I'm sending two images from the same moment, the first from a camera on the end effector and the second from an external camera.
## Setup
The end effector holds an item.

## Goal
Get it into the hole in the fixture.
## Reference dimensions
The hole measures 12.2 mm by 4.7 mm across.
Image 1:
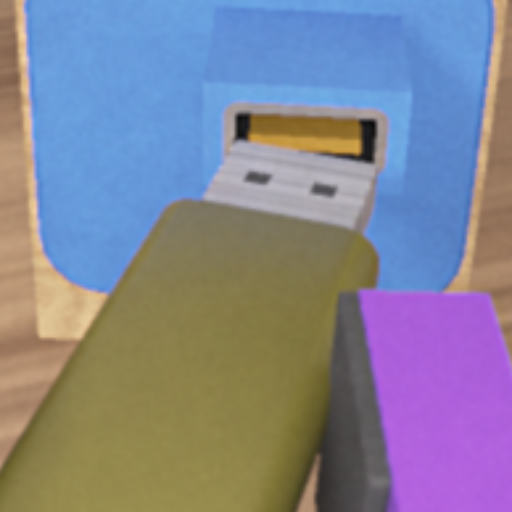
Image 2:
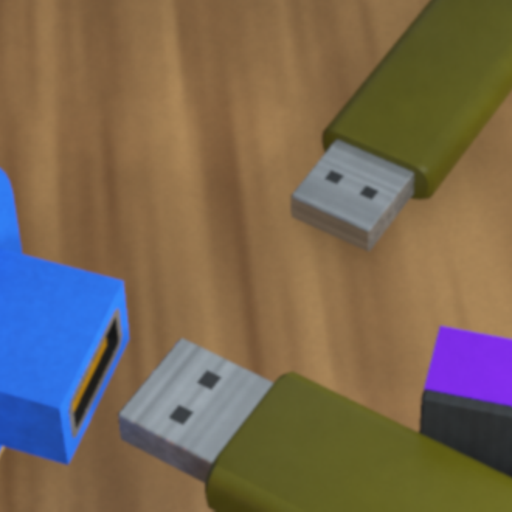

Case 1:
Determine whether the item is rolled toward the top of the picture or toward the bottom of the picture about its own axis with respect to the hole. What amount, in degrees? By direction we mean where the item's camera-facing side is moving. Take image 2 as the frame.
up, 1.2 deg
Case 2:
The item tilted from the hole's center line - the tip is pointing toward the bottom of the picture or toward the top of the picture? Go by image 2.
up
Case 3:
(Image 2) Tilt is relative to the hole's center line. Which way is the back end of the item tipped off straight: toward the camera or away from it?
The back end is tipped toward the camera.
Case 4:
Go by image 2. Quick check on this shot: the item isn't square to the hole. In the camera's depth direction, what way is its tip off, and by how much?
Away from the camera, 7.5°
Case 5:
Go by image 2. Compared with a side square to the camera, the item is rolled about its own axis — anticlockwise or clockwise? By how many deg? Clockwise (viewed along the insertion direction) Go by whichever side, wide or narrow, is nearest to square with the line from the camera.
clockwise, 31.4 deg
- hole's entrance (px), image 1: (305, 139)
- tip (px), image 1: (305, 175)
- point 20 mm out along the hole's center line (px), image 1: (304, 268)
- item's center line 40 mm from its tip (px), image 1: (149, 493)
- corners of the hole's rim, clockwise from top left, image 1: (234, 111), (378, 119), (374, 167), (233, 159)
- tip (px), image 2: (150, 387)
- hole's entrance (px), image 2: (95, 372)
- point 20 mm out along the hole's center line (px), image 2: (275, 422)
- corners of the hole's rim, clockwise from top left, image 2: (115, 315), (118, 342), (75, 430), (71, 403)
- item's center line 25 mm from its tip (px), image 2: (358, 493)
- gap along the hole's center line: 6.2 mm
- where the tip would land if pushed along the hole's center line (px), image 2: (95, 372)
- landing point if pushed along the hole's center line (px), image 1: (305, 139)
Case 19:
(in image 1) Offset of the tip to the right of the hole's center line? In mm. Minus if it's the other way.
0.0
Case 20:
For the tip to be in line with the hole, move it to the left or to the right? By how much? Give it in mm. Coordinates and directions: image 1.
0.0 mm
